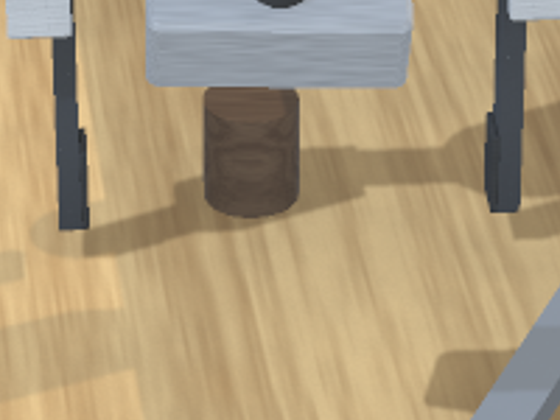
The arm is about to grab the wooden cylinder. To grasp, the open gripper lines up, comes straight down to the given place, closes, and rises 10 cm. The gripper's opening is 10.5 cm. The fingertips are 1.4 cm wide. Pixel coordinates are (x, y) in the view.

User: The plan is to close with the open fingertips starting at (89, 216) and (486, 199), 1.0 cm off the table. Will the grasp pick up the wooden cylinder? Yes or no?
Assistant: No
